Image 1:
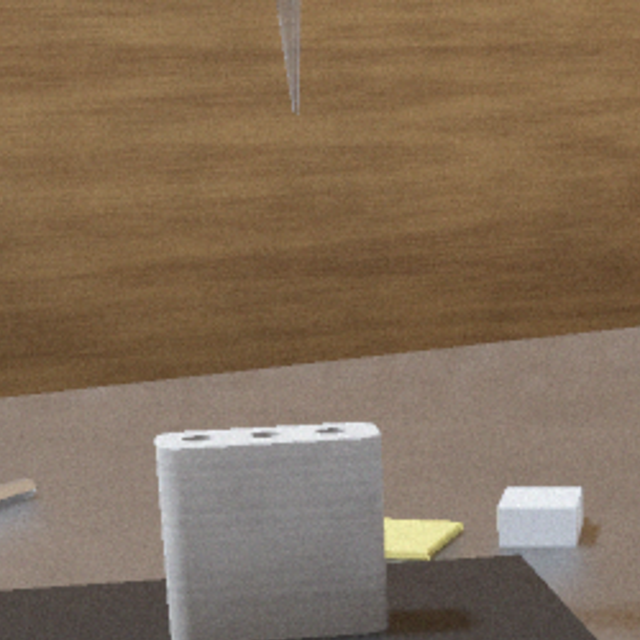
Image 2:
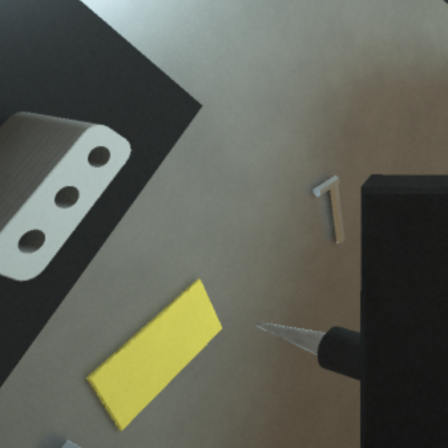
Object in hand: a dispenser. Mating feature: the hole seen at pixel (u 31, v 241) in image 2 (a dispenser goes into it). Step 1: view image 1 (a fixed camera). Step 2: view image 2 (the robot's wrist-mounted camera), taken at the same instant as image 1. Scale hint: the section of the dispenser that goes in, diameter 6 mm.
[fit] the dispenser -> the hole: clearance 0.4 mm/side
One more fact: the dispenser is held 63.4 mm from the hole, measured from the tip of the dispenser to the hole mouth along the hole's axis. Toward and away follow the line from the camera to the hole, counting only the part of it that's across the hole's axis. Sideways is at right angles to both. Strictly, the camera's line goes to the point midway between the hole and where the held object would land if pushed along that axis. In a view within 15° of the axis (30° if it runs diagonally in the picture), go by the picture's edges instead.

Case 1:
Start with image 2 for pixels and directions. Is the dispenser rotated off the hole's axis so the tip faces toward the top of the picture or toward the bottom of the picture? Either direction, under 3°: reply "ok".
ok
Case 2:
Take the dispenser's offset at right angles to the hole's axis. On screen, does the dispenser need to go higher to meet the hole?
Yes
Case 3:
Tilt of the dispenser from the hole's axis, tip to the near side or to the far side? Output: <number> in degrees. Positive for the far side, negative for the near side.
2
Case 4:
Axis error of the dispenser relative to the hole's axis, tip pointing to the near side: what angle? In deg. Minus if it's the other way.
-2
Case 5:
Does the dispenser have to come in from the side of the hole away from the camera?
Yes
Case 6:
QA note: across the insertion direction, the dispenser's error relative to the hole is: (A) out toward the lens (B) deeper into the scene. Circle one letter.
B
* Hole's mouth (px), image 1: (331, 430)
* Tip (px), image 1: (295, 113)
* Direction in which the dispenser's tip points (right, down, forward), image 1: [0.03, 0.92, 0.39]
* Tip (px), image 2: (258, 324)
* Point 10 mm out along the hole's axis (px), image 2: (52, 248)
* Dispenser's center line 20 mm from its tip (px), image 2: (312, 341)
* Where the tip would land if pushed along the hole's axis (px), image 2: (116, 274)
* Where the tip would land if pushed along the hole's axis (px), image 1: (310, 407)
